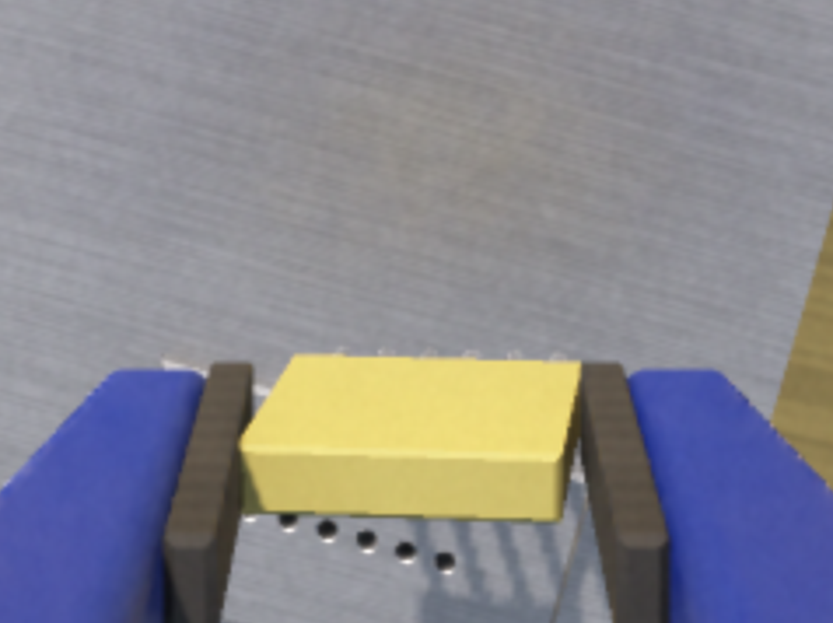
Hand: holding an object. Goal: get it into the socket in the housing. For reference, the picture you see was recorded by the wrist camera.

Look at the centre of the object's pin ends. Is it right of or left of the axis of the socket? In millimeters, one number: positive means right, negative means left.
4.2
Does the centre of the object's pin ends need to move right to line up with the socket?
No
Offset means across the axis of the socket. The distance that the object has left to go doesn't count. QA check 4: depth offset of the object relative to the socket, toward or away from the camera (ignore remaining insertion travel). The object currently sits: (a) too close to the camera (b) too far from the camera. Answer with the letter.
a
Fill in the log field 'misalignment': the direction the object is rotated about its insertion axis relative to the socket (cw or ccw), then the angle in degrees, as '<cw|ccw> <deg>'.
ccw 15
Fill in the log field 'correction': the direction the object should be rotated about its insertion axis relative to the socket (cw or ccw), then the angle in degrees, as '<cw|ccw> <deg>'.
cw 15
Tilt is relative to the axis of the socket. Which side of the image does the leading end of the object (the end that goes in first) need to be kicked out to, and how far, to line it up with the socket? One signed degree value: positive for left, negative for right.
4°
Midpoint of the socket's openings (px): [346, 535]
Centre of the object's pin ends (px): [451, 357]
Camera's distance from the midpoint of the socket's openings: 18.6 cm
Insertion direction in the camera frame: [0.05, -0.13, 0.99]
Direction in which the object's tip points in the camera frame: [0.11, -0.10, 0.99]
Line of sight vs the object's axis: 14 degrees
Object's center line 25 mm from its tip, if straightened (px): [433, 482]
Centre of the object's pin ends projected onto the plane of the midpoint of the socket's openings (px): [455, 324]
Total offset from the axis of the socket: 15.2 mm
